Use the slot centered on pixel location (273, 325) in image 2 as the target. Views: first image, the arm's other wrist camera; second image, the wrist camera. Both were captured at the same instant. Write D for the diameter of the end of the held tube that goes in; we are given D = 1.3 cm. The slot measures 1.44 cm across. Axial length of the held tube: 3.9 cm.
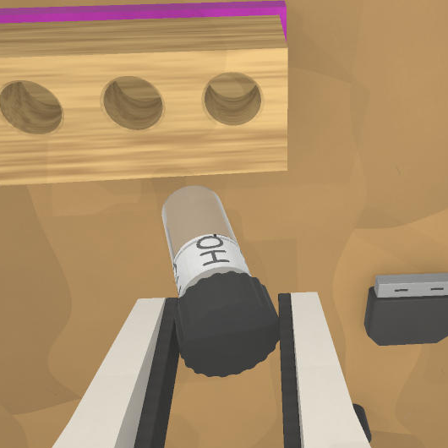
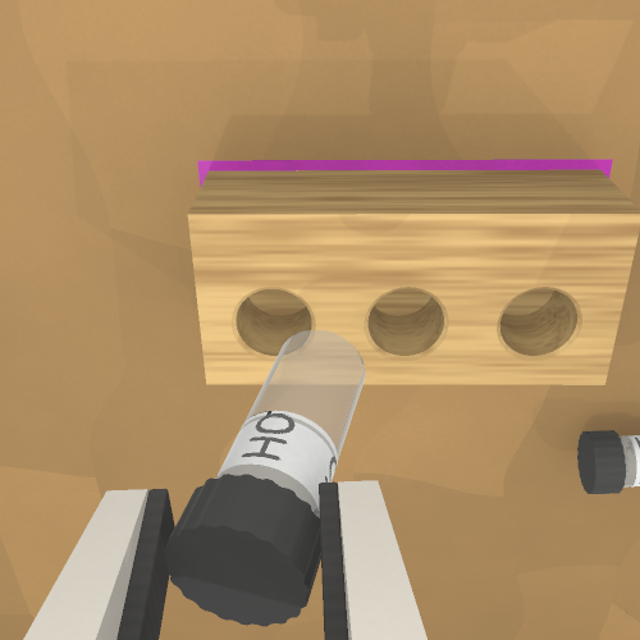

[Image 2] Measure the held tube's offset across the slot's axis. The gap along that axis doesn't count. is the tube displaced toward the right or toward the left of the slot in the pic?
toward the right

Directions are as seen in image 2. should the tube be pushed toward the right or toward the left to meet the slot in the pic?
toward the left

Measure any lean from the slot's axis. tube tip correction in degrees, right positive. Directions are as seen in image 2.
-12

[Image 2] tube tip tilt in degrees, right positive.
12

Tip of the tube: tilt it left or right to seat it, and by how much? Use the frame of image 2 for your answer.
Left by 12°

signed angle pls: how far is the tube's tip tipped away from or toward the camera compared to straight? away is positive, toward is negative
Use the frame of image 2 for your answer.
-6°

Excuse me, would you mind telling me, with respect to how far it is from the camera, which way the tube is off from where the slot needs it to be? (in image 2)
Too near the camera

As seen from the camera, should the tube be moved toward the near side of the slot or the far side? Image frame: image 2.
far
